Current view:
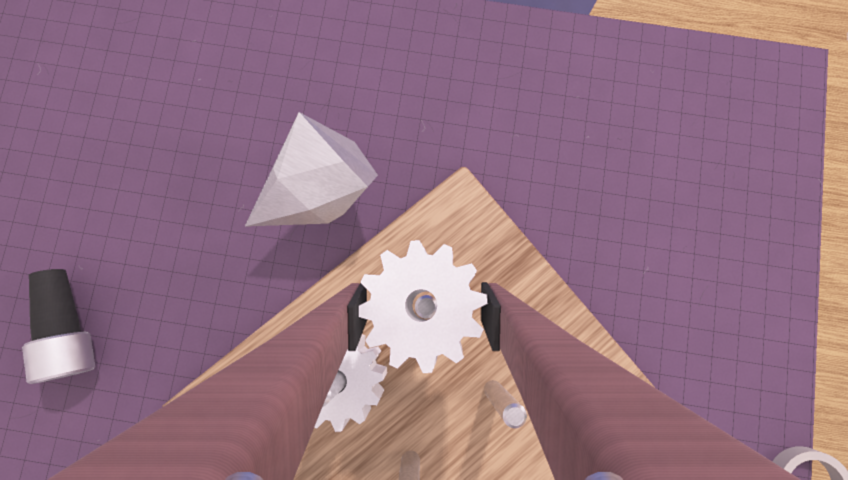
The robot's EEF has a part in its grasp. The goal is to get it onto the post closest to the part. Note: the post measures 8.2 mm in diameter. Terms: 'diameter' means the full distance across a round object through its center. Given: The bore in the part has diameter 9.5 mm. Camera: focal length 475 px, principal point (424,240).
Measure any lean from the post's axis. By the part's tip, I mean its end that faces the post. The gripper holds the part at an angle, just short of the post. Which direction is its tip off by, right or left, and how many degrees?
Right, 4.3 degrees
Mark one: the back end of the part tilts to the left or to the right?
left
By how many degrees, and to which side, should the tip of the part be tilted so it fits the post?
4.3° to the left
